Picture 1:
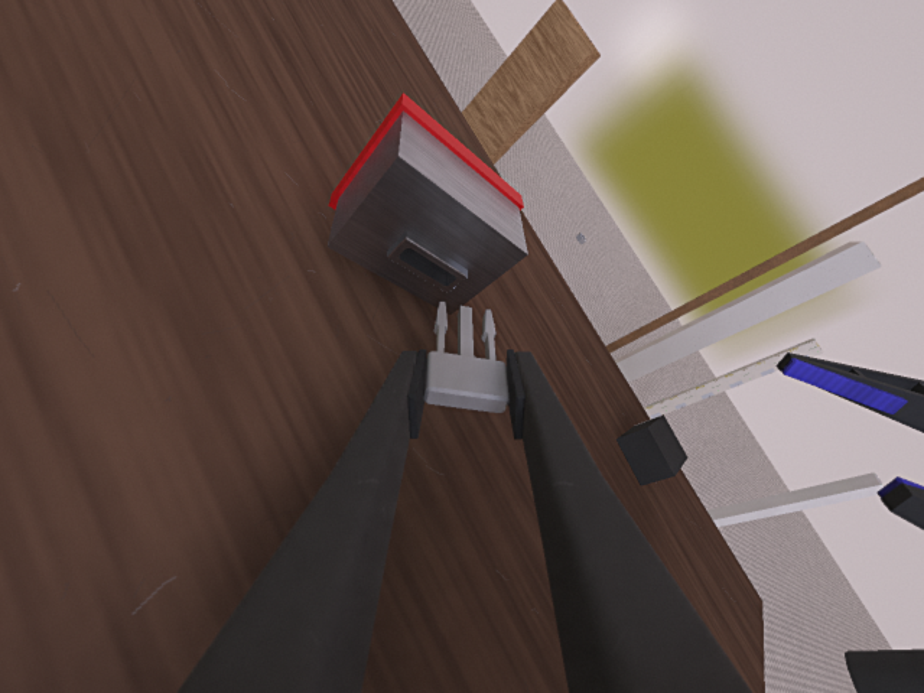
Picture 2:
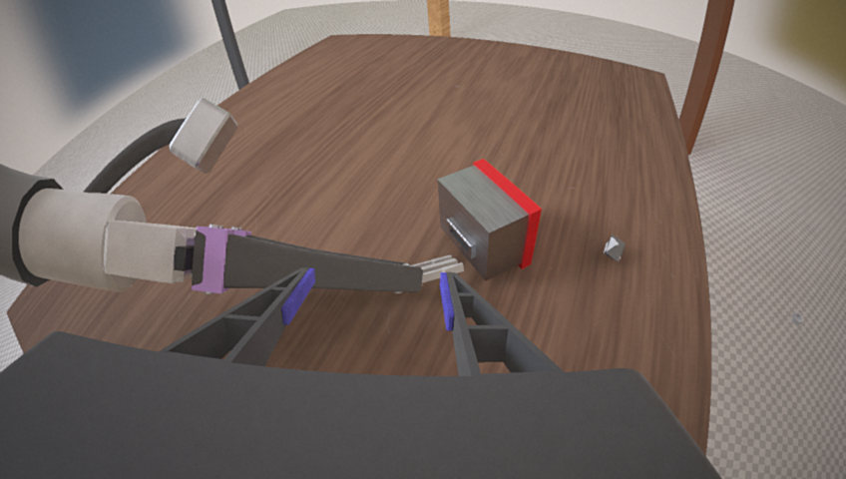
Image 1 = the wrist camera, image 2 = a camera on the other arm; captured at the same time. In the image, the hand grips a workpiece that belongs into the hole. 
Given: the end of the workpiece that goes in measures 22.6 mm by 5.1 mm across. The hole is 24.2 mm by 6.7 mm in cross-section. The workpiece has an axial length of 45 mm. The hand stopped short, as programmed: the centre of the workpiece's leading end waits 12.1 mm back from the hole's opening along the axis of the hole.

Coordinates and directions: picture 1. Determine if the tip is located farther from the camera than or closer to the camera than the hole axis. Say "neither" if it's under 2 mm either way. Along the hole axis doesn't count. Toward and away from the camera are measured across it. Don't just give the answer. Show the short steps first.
Picture 1: tip at [464, 310], hole at [428, 268]
Picture 2: tip at [456, 262], hole at [458, 238]
Let g be the gap along the axis, d the offset away from picture 1's camera, and s the offset to the right in picture 1
s ≈ 13.5 mm
In picture 1 it looks 15.9 mm out along the axis: 0.68 g + 0.74 d - 0.05 s = 15.9
In picture 2 it looks 13.4 mm across the axis (down is positive): 0.99 d + 0.16 s = 13.4
Solving: g = 12.0 mm, d = 11.4 mm
=> Farther
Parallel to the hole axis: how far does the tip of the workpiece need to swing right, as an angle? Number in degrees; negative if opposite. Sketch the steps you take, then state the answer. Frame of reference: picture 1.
Tip at [464, 310]
30 mm back along its center line: [465, 367]
If it were straight, that would be at [467, 376]
The difference has a component of 2.4 px left
At about 2.93 px/mm, that's 2.4 / 2.93 = 0.8 mm
Its tail end leans asin(0.8 / 30) = 2° that way, so its tip points right
=> -2
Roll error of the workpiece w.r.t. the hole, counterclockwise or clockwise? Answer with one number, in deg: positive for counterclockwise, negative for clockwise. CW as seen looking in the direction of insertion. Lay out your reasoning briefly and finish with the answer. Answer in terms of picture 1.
Across its tip, its midline runs from [438, 306] to [489, 315]
Matched to the hole, that would run from [444, 297] to [483, 323]
So it's rolled about 29° counterclockwise
=> 29
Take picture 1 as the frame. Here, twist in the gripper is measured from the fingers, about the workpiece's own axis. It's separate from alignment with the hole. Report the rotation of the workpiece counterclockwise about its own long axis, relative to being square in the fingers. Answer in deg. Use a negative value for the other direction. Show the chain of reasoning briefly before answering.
Across its tip, its midline runs from [438, 306] to [489, 315]
Square in the fingers, that would run from [438, 311] to [490, 310]
So it's rolled about 13° clockwise
=> -13
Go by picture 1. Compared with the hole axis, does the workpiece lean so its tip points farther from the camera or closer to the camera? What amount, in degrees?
9° farther
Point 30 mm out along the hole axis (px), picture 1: [427, 328]
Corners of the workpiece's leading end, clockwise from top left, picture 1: [439, 301], [491, 310], [487, 320], [437, 311]
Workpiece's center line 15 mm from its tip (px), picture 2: [434, 269]
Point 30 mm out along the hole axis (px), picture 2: [418, 256]
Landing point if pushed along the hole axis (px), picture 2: [472, 255]
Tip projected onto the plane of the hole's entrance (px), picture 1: [463, 288]
